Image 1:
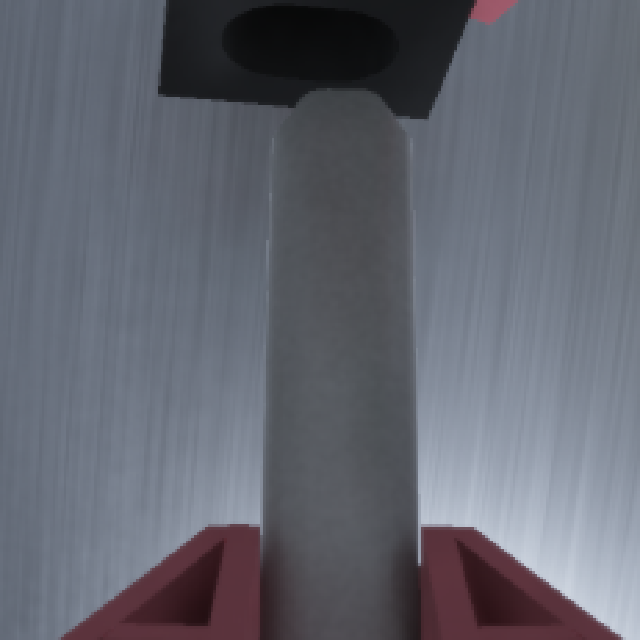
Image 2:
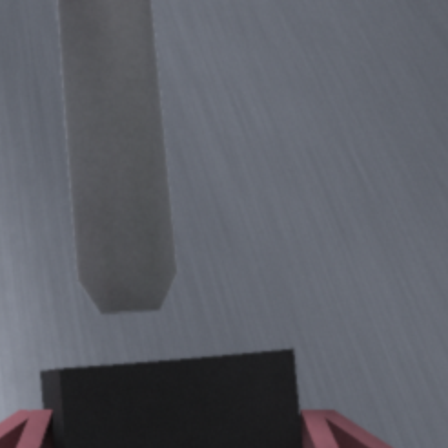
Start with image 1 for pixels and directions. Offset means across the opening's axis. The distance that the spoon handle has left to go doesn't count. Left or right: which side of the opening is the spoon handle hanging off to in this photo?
right
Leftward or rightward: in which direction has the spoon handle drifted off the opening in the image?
Rightward
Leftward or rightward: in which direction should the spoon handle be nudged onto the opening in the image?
Leftward
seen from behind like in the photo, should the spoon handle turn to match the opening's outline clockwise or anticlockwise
clockwise
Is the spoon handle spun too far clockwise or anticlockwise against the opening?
anticlockwise
